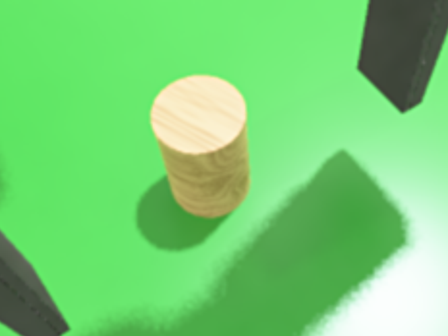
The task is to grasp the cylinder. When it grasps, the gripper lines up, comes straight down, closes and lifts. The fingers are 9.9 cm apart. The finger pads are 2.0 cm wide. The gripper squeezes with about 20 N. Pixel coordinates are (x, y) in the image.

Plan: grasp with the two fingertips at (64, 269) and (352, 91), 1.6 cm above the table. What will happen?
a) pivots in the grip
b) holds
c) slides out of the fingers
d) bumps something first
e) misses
b
